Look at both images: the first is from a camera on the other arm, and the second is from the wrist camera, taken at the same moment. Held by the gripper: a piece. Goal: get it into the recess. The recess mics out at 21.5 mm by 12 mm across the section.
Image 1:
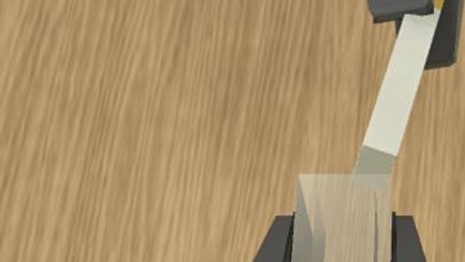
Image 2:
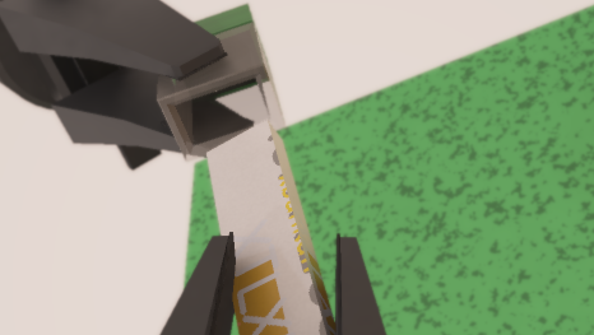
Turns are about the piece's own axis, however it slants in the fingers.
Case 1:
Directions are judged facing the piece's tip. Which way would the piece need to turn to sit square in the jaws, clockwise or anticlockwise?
Anticlockwise
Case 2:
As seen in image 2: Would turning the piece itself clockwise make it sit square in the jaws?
Yes
